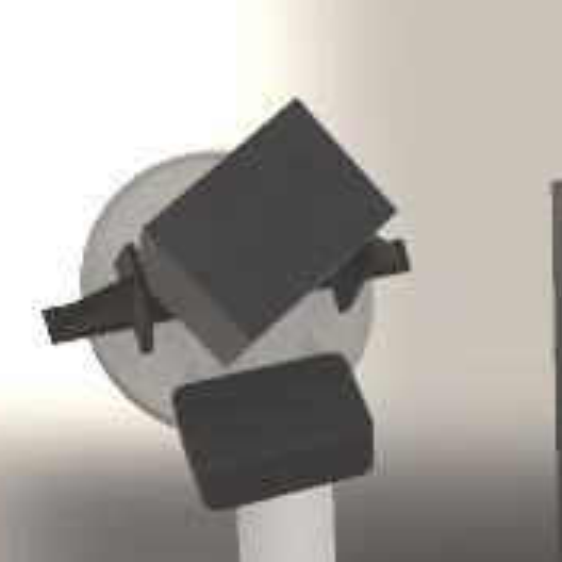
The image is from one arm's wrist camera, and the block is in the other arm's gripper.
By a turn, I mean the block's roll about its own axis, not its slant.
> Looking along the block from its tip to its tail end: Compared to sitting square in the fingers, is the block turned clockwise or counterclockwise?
counterclockwise
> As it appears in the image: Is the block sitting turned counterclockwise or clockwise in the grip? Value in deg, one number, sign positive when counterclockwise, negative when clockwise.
29
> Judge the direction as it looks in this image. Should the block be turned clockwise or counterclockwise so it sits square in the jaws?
clockwise
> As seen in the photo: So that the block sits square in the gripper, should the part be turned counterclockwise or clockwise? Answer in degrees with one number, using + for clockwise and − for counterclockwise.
29
